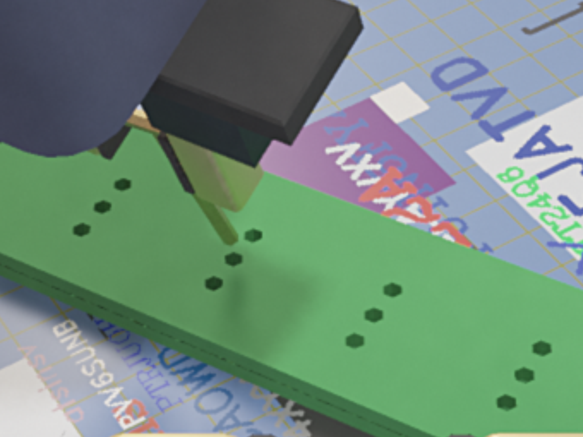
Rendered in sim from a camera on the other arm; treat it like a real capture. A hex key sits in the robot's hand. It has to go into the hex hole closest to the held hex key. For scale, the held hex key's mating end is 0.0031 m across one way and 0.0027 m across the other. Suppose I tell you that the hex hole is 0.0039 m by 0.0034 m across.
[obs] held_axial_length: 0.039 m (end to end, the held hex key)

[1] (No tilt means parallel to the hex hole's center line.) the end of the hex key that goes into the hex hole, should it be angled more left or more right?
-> left
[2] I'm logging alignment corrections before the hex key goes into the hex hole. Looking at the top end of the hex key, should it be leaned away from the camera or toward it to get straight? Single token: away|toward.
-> away
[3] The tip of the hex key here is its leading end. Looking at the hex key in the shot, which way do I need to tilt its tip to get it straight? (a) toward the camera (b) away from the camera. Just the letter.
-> a
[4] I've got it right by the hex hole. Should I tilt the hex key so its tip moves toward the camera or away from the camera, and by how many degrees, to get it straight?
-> Tip toward the camera, 12.3°
